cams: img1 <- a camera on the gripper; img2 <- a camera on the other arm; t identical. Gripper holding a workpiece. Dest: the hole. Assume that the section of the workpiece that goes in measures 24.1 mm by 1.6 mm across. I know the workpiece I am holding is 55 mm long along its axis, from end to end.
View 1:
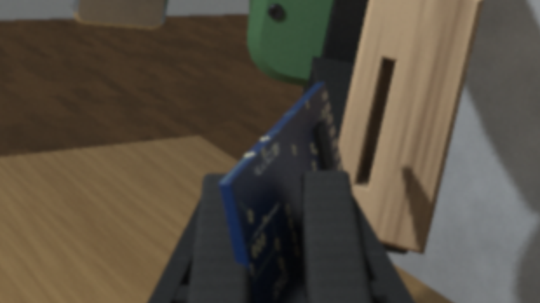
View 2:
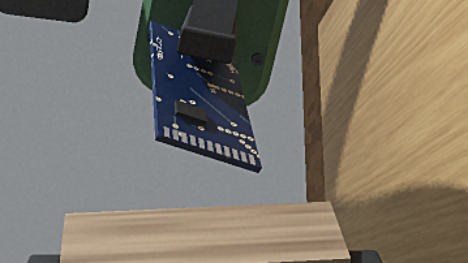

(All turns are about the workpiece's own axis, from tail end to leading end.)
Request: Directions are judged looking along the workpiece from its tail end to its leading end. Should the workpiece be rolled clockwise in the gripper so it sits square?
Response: Yes
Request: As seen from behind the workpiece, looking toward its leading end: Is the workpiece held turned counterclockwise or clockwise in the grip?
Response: Counterclockwise
